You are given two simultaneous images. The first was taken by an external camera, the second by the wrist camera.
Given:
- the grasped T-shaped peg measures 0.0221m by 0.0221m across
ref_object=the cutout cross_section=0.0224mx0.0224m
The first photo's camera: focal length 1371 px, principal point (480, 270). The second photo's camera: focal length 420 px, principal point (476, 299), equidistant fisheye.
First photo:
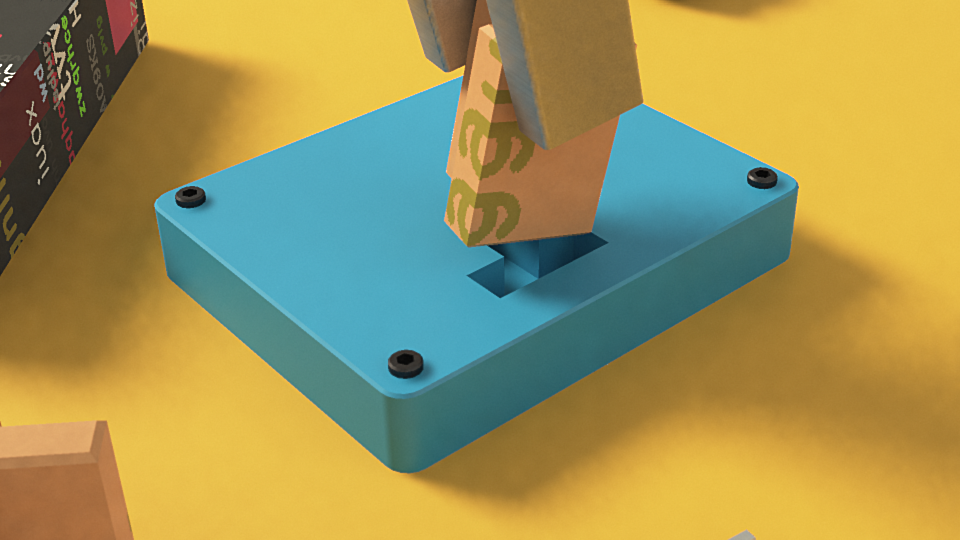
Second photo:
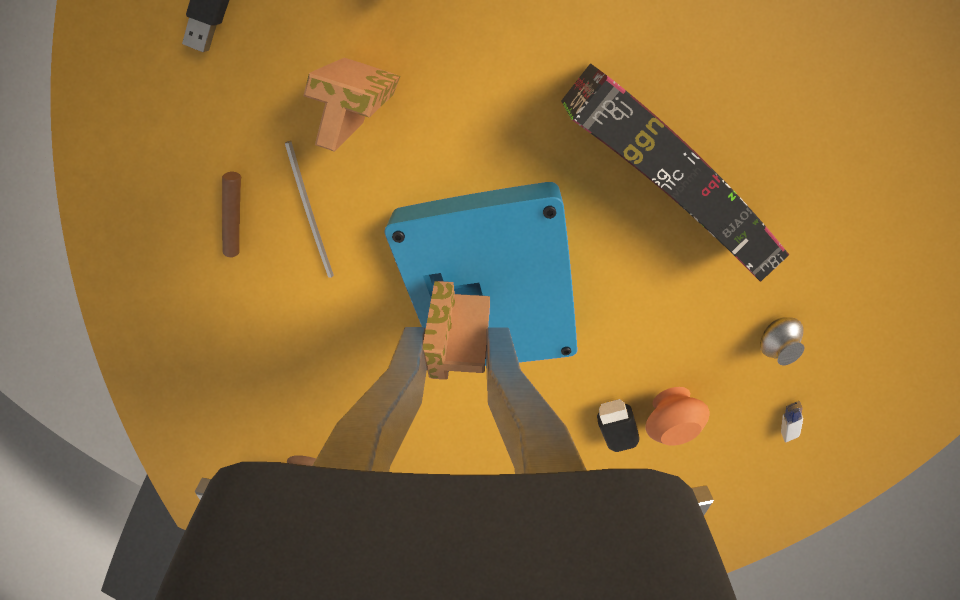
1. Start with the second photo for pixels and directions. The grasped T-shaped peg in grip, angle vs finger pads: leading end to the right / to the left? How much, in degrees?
5° right
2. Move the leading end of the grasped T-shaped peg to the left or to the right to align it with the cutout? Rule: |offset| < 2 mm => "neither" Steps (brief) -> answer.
Leading end at (463, 298), cutout at (455, 292)
Gap along the axis ≈ 3.7 mm
Pushed straight in, it lands at (464, 292)
Its miss has a component of 8.8 px to the right
Scale that way ≈ 2.37 px/mm
Offset = 8.8 / 2.37 = 3.7 mm
Answer: Left
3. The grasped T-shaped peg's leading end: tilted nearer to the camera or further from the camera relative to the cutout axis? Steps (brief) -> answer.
If it were straight, the grasped T-shaped peg would be seen about 40° from end-on
It's seen about 52° from end-on
Its back end leans 52 - 40 = 12° further from the camera, so its leading end points nearer to the camera
Answer: Nearer
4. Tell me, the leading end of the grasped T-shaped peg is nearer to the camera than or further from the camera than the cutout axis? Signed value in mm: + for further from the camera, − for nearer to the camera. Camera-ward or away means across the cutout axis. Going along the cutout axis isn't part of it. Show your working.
The second photo: leading end at (463, 298), cutout at (455, 292)
The first photo: leading end at (495, 208), cutout at (507, 239)
Let g be the gap along the axis, d the offset away from the second photo's camera, and s the offset to the right in the second photo
s ≈ 3.7 mm
In the second photo it looks 1.8 mm out along the axis: 0.64 g + 0.77 d - 0.01 s = 1.8
In the first photo it looks -1.9 mm across the axis (right is positive): 0.94 d - 0.35 s = -1.9
Solving: g = 3.6 mm, d = -0.6 mm
Answer: -0.6
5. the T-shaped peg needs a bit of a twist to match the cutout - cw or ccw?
ccw
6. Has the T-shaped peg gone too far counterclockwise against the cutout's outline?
No
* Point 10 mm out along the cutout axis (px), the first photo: (507, 184)
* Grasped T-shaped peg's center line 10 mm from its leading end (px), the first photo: (506, 151)
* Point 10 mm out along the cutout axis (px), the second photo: (452, 308)
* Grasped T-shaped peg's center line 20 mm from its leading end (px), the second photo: (458, 338)
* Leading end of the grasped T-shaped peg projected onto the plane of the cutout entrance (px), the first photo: (495, 228)
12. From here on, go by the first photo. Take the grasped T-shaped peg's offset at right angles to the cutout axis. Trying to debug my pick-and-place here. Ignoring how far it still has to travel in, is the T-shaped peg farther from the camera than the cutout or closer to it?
Farther
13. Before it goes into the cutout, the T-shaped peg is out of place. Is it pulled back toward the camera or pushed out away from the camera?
Pushed out
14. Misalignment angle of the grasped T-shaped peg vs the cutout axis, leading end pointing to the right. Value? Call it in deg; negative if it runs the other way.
-11
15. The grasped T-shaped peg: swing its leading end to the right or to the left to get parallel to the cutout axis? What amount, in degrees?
11° right
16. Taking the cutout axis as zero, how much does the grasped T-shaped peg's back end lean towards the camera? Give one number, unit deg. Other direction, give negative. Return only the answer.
-4
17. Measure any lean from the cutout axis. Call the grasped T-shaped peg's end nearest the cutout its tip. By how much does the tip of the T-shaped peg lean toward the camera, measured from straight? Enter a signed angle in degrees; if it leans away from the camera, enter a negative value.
4°
